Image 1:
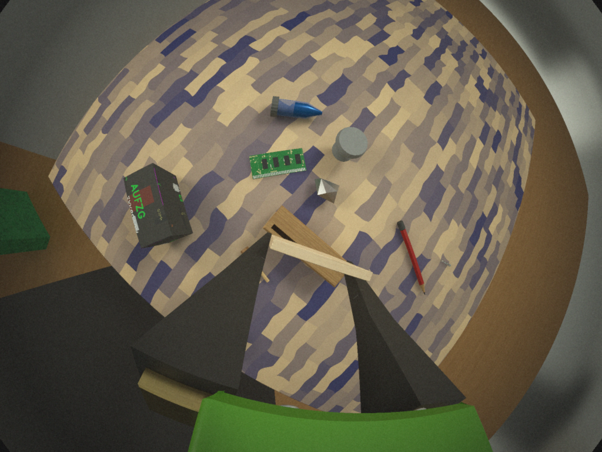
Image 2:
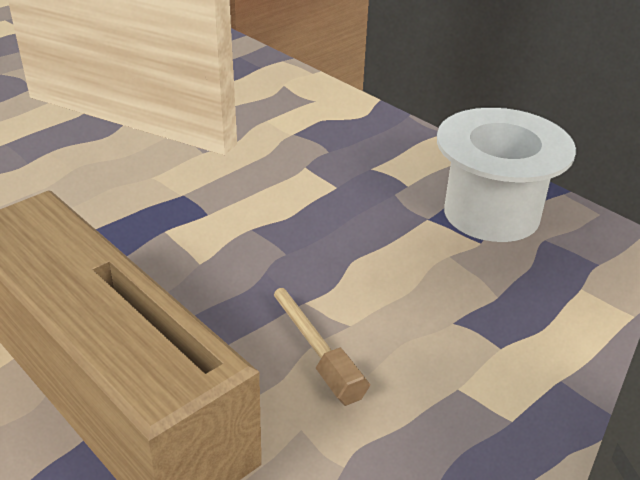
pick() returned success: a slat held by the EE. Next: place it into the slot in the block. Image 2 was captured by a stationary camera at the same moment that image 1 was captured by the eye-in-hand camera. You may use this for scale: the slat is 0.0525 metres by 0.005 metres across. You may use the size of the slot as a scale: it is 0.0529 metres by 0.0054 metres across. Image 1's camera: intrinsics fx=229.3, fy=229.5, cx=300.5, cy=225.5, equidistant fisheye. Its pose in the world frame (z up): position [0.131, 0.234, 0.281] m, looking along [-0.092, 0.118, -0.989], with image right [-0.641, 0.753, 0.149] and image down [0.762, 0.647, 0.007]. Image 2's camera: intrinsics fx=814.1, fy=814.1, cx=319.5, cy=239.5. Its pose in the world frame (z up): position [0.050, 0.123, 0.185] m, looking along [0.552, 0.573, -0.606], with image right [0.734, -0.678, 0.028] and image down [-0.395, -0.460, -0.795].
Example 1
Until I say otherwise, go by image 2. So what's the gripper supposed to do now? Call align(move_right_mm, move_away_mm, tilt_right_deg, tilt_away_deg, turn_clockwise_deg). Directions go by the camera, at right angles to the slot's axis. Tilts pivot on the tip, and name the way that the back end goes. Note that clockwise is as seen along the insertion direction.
align(-0.2, 0.1, 1, 0, 20)
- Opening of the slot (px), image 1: [291, 242]
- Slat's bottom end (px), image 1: [298, 247]
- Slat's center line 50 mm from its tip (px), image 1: [311, 254]
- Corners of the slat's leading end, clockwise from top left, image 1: [269, 233], [328, 254], [327, 260], [267, 239]
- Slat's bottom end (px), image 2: [129, 120]
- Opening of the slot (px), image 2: [153, 312]
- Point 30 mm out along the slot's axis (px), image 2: [141, 220]
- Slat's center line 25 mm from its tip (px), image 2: [113, 11]
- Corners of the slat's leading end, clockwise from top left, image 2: [30, 98], [45, 89], [237, 145], [224, 156]
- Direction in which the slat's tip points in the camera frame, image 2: [-0.02, 0.79, 0.61]
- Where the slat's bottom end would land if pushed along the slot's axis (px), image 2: [154, 313]
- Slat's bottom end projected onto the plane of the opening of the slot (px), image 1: [291, 242]
